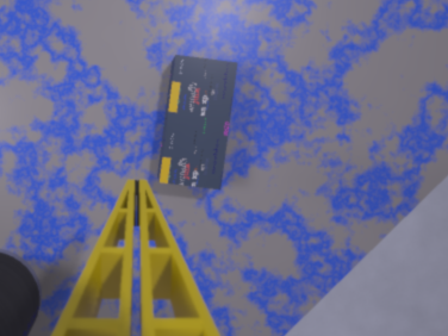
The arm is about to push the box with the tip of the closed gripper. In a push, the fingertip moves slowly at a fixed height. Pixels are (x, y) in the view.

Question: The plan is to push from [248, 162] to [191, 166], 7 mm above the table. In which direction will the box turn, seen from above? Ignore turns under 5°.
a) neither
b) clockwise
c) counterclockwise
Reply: b
